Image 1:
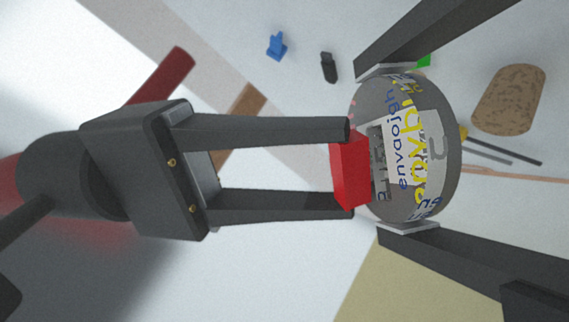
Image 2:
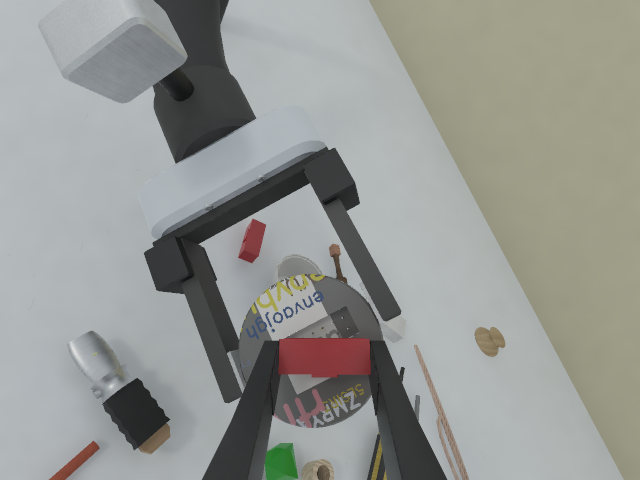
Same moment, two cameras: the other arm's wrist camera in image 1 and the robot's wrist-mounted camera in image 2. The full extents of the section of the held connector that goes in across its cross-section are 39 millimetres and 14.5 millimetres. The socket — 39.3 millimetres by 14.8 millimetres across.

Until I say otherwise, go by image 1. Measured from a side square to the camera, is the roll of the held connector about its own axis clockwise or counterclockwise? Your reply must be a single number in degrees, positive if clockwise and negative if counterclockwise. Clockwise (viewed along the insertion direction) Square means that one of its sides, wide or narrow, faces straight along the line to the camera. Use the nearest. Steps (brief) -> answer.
Across its leading end, its midline runs from (361, 132) to (364, 194)
Square to the camera, that would run from (351, 132) to (375, 200)
So it's rolled about 34° clockwise
Final answer: 34

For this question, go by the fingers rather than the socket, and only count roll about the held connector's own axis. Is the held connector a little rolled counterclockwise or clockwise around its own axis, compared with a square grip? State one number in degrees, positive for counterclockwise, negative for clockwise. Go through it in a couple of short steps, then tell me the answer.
Across its leading end, its midline runs from (361, 132) to (364, 194)
Square in the fingers, that would run from (361, 132) to (364, 194)
So it's rolled about 0°
Final answer: 0

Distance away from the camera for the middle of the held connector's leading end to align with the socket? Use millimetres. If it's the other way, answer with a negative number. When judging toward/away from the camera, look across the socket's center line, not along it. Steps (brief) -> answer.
Leading end at (363, 165), socket at (379, 164)
Gap along the axis ≈ 4.8 mm
Pushed straight in, it lands at (371, 164)
Its miss has a component of 7.6 px away from the camera
Scale that way ≈ 0.94 px/mm
Offset = 7.6 / 0.94 = 8.1 mm
Final answer: -8.1

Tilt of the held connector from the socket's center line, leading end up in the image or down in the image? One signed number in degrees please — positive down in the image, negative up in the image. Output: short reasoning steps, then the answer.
Leading end at (363, 165)
10 mm back along its center line: (346, 171)
If it were straight, that would be at (345, 168)
The difference has a component of 3.0 px down in the image
At about 1.88 px/mm, that's 3.0 / 1.88 = 1.6 mm
Its rear end leans asin(1.6 / 10) = 9° that way, so its leading end points up in the image
Final answer: -9

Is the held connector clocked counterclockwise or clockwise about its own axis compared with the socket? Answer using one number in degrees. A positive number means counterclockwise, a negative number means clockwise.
-27

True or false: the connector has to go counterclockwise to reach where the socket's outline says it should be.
True.
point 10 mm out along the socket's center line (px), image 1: (360, 166)
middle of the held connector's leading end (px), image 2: (324, 353)
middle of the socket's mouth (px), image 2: (318, 337)
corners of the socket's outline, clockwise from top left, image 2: (278, 341), (346, 305), (359, 332), (291, 368)
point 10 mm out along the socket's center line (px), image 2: (315, 339)
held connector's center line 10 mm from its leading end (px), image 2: (324, 355)
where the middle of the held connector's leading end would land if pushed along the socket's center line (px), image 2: (325, 351)

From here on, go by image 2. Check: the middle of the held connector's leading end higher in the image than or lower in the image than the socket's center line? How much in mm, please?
7.1 mm lower

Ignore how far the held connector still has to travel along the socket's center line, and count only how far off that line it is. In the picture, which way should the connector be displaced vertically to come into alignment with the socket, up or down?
Up
